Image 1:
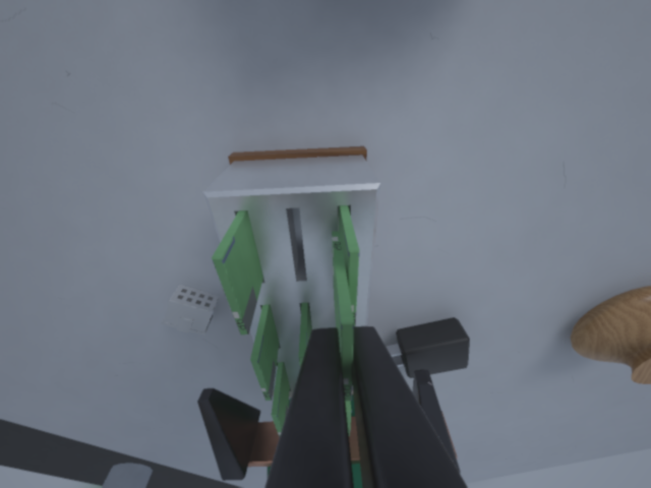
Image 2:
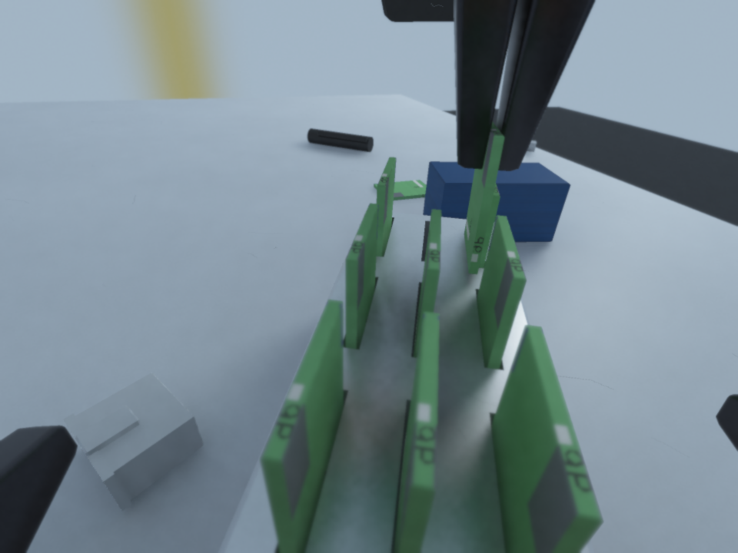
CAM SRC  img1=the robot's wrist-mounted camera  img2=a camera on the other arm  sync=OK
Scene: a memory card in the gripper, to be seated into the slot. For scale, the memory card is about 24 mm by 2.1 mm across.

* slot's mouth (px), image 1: (297, 248)
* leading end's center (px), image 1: (336, 266)
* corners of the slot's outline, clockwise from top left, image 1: (285, 208), (299, 207), (307, 280), (296, 281)
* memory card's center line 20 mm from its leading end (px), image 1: (341, 317)
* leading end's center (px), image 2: (470, 252)
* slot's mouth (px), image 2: (429, 239)
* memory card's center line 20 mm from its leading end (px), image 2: (483, 179)
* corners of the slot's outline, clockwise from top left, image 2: (425, 220), (436, 221), (434, 262), (421, 261)
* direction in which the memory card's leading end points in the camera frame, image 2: [-0.03, 0.86, 0.50]
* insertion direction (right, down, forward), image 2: [-0.03, 0.83, 0.55]
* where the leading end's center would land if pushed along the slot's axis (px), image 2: (469, 255)
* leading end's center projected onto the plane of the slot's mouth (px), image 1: (336, 264)

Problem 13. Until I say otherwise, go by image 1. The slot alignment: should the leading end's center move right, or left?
left

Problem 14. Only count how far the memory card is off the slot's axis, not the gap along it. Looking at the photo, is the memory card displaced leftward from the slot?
No

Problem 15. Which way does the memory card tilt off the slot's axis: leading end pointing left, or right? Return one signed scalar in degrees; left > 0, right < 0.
-1

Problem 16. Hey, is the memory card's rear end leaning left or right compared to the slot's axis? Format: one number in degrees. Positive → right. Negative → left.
-1

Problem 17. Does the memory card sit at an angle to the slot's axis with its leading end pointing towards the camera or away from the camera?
away

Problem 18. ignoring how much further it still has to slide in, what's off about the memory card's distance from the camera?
it's too far

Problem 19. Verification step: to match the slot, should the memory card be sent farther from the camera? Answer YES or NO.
NO

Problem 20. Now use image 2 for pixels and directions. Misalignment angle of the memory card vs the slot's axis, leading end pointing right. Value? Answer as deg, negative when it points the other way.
1

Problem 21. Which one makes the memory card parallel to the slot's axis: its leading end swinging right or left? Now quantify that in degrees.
1° left
